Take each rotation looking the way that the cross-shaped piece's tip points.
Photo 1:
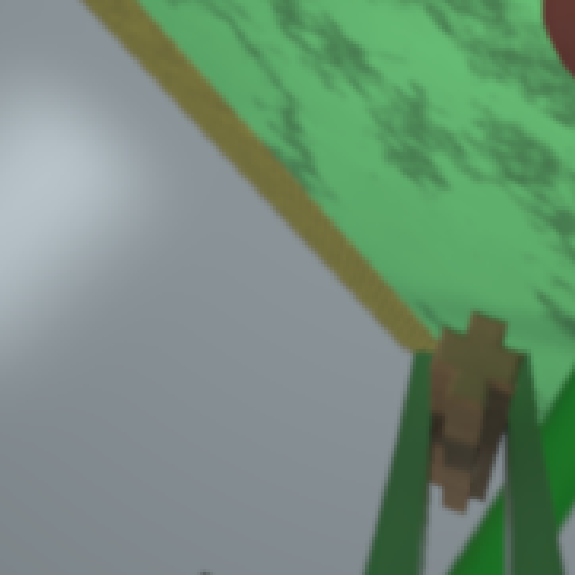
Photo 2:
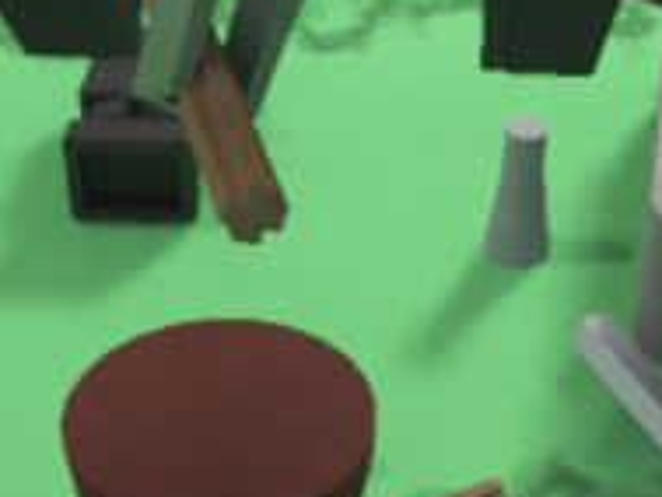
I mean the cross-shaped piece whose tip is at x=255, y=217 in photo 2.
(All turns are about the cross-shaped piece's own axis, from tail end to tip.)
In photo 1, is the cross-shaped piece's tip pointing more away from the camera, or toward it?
Away
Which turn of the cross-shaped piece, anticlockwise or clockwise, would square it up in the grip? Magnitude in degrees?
Anticlockwise, 16°
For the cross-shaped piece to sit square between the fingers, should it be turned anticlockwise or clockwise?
Anticlockwise
